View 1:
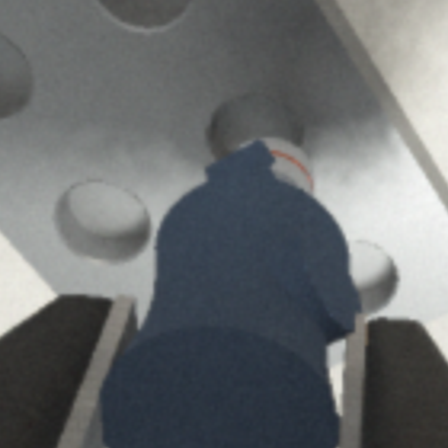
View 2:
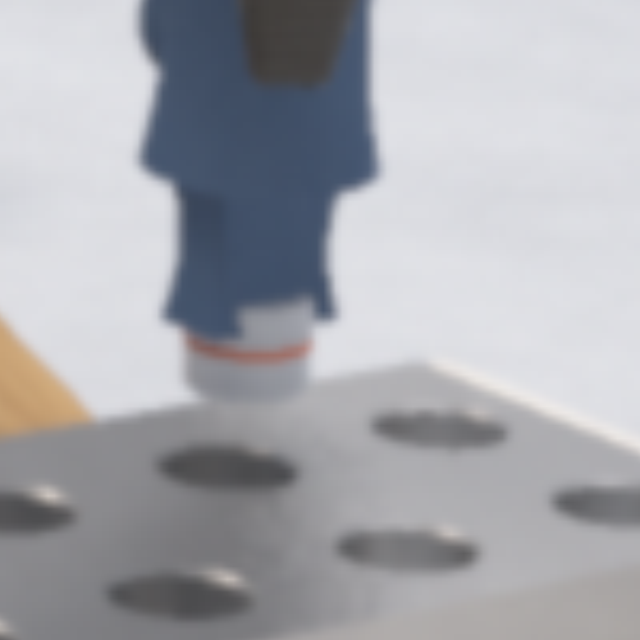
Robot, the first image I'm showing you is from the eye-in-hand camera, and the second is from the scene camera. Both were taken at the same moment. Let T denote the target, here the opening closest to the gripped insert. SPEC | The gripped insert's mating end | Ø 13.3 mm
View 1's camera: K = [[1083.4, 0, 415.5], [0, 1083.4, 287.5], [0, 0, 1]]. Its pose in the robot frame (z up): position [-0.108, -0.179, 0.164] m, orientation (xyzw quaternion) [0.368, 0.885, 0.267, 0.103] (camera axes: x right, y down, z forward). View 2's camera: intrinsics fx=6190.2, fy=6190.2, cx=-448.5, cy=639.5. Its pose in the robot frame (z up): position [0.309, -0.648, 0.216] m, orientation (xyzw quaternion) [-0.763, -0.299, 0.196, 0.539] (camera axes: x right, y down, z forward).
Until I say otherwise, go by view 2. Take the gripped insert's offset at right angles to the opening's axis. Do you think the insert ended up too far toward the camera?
No
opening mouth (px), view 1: (255, 142)
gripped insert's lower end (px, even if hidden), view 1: (270, 177)
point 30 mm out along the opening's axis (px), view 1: (229, 244)
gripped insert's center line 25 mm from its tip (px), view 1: (251, 267)
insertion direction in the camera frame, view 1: [-0.01, -0.55, 0.84]
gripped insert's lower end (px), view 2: (245, 385)
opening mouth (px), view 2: (227, 467)
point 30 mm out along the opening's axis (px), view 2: (245, 188)
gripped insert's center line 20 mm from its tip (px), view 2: (256, 199)
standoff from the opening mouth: 8.0 mm
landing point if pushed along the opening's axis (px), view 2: (240, 458)
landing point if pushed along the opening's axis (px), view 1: (275, 152)
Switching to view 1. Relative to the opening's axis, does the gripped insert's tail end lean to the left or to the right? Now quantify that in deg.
0 degrees
